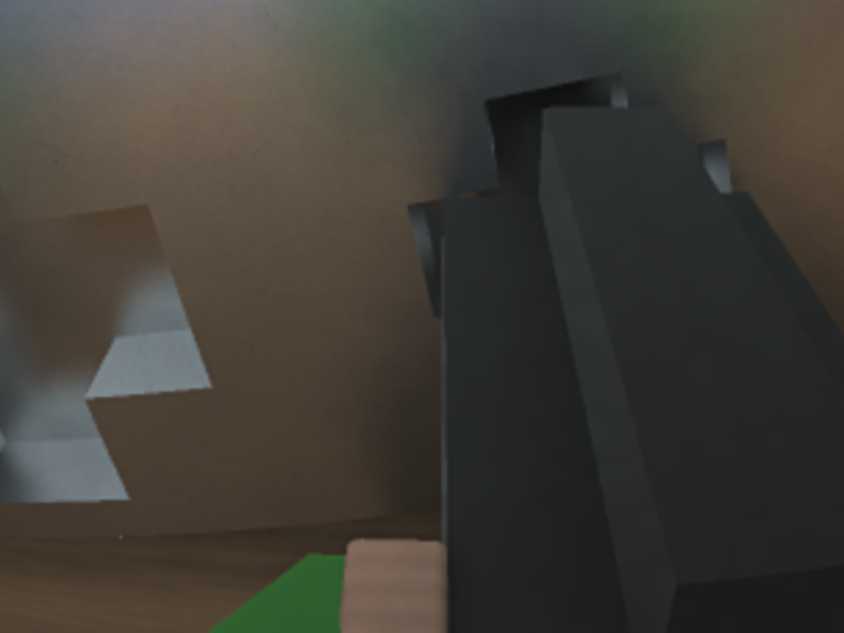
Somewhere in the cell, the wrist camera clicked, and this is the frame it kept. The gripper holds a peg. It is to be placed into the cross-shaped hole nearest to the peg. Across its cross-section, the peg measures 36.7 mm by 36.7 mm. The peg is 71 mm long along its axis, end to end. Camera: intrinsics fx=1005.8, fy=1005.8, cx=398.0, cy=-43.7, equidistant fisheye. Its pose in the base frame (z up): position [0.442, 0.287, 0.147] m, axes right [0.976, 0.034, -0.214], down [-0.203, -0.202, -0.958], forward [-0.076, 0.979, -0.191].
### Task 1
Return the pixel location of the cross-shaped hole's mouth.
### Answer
x=578, y=233
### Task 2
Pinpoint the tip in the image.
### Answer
x=595, y=249
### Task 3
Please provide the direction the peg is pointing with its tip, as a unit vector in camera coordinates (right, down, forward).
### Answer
[0.03, -0.20, 0.98]
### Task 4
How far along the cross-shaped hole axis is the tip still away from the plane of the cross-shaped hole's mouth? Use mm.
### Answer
1.7 mm
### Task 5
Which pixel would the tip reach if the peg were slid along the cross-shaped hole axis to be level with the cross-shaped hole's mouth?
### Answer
x=592, y=243
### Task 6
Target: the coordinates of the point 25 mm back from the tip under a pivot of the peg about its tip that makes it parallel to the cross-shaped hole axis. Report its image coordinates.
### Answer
x=630, y=368
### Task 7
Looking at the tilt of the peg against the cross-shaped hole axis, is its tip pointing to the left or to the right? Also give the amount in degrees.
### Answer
0 degrees
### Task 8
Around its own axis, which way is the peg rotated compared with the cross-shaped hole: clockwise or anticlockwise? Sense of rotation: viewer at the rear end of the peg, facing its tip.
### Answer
clockwise
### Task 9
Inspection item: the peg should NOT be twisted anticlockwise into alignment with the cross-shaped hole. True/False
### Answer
False
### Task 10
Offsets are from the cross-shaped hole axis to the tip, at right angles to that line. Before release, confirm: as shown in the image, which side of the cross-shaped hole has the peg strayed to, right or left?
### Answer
Right
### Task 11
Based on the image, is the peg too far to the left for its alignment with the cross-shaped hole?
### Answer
No
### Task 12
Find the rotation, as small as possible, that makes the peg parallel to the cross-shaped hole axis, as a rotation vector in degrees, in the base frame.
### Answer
[0, 0, 0]
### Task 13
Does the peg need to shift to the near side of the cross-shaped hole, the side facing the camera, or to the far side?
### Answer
near
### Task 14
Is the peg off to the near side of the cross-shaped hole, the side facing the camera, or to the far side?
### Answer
far
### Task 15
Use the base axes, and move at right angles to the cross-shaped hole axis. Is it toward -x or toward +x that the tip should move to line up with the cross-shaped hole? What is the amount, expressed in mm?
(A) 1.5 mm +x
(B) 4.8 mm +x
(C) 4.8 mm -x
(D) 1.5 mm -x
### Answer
D
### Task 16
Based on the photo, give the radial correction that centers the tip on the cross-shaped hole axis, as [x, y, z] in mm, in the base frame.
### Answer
[-1.5, 0.0, 1.8]
